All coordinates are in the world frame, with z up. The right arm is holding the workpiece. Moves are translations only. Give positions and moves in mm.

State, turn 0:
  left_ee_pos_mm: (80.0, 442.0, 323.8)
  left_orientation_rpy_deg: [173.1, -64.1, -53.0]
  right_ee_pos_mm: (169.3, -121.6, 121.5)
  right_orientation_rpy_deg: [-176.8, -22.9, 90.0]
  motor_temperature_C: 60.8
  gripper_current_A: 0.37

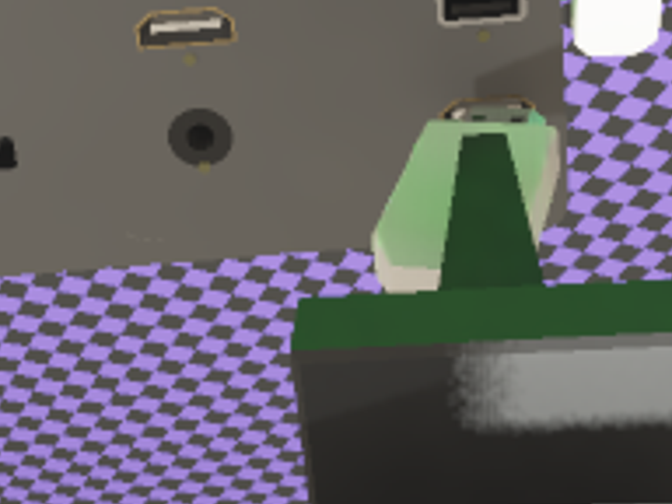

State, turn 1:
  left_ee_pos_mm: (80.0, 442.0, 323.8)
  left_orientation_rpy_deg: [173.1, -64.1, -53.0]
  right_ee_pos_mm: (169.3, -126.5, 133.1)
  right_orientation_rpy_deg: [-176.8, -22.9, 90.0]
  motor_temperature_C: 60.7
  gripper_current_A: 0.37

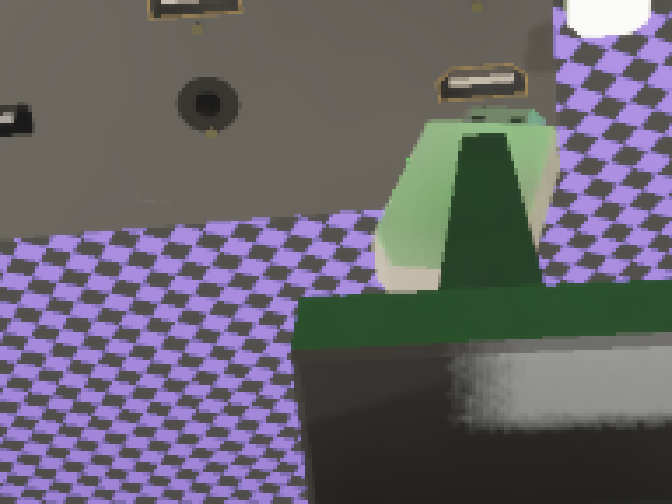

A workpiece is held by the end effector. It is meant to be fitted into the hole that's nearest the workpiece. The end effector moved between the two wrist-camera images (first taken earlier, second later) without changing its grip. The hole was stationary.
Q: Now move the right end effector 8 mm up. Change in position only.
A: (0.0, 0.0, 8.0)
